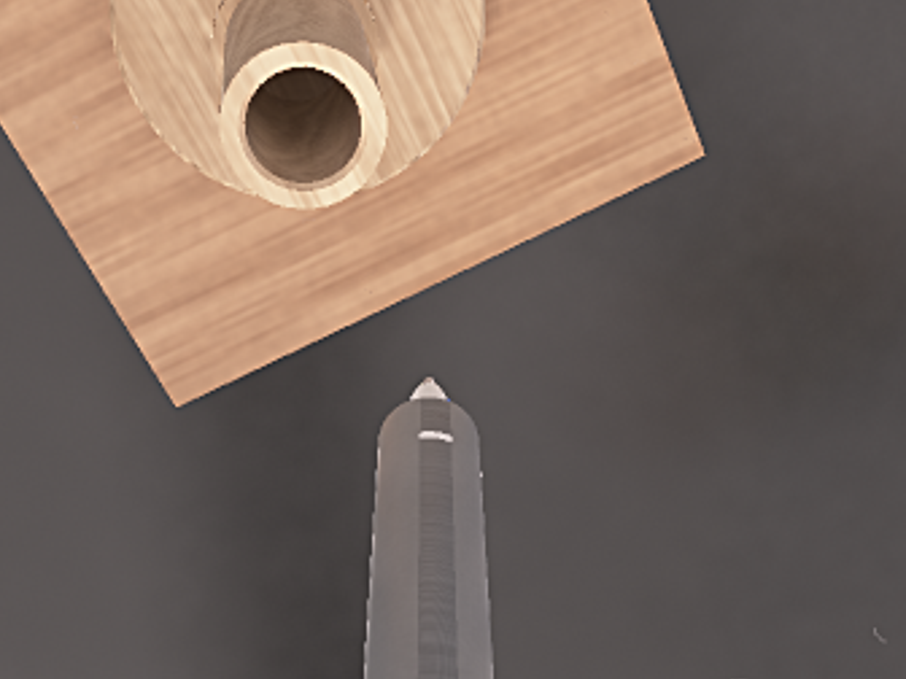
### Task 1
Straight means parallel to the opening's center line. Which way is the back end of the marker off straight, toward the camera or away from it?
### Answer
Toward the camera, by 2°.
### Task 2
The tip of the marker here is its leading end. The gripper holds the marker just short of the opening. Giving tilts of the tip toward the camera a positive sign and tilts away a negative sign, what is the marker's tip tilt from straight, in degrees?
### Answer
-2°
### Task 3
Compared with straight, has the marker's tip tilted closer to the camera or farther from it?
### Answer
Farther from the camera.
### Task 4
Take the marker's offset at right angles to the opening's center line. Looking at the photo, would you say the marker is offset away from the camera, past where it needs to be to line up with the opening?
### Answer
Yes
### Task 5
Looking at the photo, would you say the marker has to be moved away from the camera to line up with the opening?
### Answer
No
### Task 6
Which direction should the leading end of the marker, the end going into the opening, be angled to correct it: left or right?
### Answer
left
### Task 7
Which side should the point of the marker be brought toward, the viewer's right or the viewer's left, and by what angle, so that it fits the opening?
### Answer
The viewer's left, 5°
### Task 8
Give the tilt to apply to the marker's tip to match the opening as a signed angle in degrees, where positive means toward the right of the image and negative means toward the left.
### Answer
-5°
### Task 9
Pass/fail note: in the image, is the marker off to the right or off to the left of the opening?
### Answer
Off to the right
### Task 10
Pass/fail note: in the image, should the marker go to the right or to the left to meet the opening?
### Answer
To the left
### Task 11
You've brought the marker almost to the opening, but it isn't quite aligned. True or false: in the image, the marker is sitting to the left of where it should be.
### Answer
False
